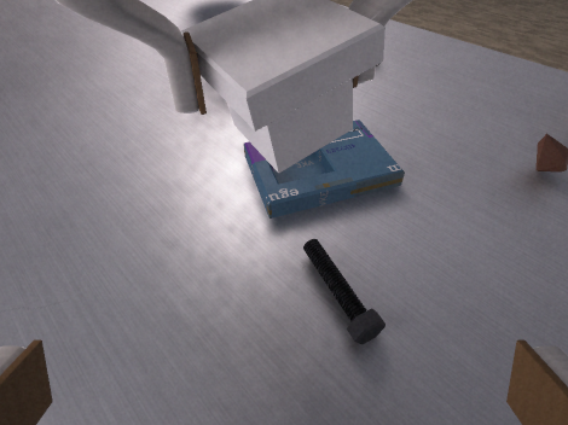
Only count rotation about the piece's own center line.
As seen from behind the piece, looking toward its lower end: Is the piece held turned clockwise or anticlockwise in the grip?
Anticlockwise

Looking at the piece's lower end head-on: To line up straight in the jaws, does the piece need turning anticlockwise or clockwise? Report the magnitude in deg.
Anticlockwise, 14.9°

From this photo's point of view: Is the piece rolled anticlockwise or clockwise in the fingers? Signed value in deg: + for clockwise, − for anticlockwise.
-14.9

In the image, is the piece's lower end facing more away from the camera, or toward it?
Away
